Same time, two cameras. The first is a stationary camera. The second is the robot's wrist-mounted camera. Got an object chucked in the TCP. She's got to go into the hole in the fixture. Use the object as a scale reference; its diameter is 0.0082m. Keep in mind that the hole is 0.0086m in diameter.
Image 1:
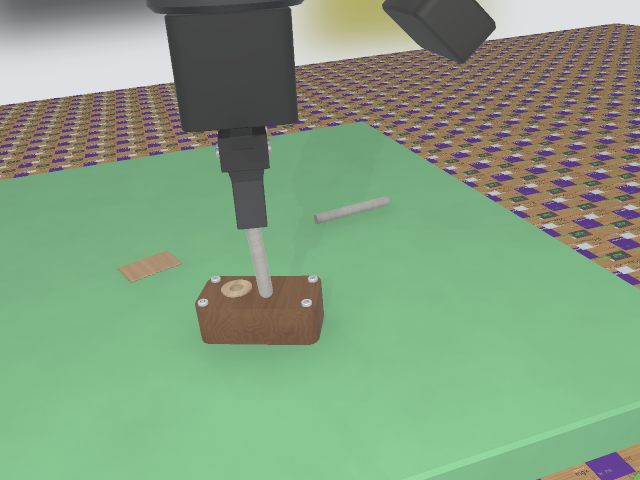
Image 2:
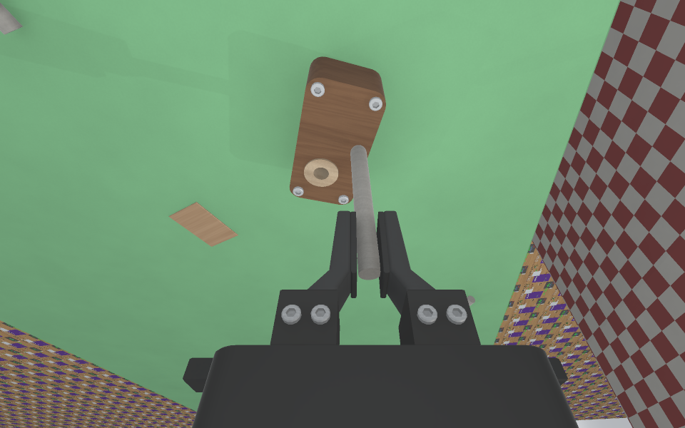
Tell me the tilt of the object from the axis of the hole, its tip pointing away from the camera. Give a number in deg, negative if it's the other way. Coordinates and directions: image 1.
1

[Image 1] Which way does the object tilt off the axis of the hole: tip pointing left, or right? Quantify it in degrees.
Right, 3°

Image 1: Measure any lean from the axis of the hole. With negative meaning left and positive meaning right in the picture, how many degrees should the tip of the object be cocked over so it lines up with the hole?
-3°

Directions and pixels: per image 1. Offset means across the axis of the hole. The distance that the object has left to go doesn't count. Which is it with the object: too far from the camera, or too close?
Too close to the camera, 21.1 mm.

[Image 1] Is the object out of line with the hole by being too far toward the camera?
Yes
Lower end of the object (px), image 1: (267, 296)
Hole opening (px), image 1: (236, 287)
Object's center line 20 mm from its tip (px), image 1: (261, 268)
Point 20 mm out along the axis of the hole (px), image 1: (232, 259)
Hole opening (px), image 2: (321, 173)
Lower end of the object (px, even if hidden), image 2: (358, 148)
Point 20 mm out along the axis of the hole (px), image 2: (319, 197)
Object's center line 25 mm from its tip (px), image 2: (361, 181)
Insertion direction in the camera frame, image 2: [-0.01, -0.72, 0.70]
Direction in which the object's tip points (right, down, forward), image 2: [-0.04, -0.75, 0.65]
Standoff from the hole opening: 2.8 mm
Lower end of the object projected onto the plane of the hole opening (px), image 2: (357, 145)
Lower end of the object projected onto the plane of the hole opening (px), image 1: (267, 300)

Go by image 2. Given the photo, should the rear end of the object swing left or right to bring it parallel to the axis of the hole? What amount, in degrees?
Left, 2°

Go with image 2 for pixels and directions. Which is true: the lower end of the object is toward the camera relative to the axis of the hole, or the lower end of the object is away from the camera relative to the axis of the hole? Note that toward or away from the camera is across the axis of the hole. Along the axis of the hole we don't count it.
Toward

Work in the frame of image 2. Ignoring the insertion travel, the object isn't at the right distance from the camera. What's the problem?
It's too close to the camera.
